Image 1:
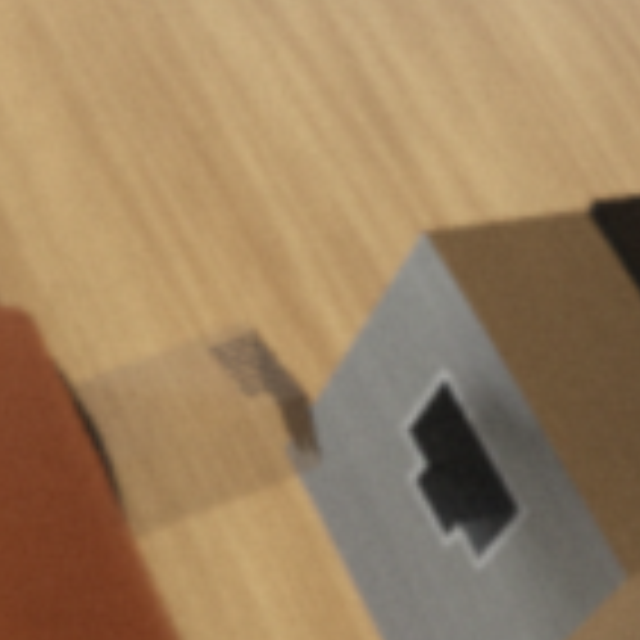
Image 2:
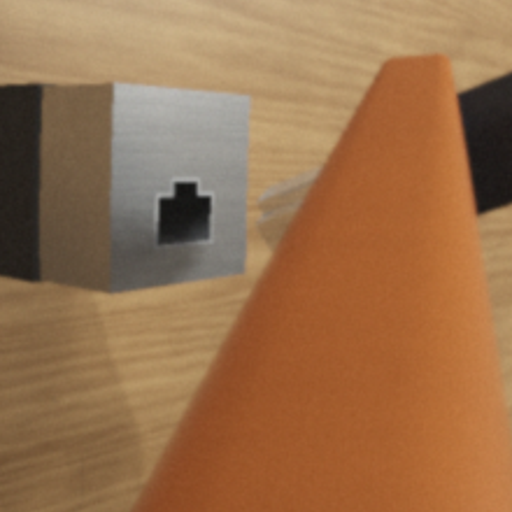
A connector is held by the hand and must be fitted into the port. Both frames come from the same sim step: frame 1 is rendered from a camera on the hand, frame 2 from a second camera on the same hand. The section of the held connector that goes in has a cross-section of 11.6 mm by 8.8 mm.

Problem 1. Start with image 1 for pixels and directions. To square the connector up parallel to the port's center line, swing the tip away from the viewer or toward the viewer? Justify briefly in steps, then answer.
If it were straight, the connector would be seen about 58° from end-on
It's seen about 77° from end-on
Its rear end leans 77 - 58 = 19° away from the viewer, so its tip points toward the viewer
=> Away
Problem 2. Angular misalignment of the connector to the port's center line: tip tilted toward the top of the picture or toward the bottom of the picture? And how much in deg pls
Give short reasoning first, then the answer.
Tip at (285, 390)
10 mm back along its center line: (160, 438)
If it were straight, that would be at (167, 413)
The difference has a component of 21.7 px toward the bottom of the picture
At about 13.87 px/mm, that's 21.7 / 13.87 = 1.6 mm
Its rear end leans asin(1.6 / 10) = 9° that way, so its tip points toward the top of the picture
=> 9 deg up
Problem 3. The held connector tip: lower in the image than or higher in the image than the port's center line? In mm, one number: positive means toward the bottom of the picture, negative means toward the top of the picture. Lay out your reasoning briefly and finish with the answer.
Tip at (285, 390), port at (462, 468)
Gap along the axis ≈ 11.5 mm
Pushed straight in, it lands at (408, 366)
Its miss has a component of 111.2 px toward the top of the picture
Scale that way ≈ 13.15 px/mm
Offset = 111.2 / 13.15 = 8.5 mm
=> -8.5
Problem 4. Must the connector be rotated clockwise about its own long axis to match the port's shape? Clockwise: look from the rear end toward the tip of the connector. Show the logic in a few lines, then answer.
Across its tip, its midline runs from (274, 341) to (295, 437)
Matched to the port, that would run from (287, 360) to (283, 418)
So it's rolled about 28° anticlockwise
=> Yes
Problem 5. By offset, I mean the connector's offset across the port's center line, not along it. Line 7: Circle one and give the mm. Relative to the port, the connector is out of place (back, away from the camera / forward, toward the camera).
Back, away from the camera, 4.0 mm
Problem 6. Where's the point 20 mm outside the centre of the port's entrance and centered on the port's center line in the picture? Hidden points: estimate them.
(237, 521)
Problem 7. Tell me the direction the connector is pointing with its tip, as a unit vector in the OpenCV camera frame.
[0.93, -0.36, 0.04]
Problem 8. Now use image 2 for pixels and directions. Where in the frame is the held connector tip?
(280, 224)
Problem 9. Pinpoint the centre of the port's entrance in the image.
(185, 219)
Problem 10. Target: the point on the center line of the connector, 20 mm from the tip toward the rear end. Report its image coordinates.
(386, 184)
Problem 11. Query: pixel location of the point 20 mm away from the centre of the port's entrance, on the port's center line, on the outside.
(288, 229)
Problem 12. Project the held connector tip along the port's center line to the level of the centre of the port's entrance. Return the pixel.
(224, 219)
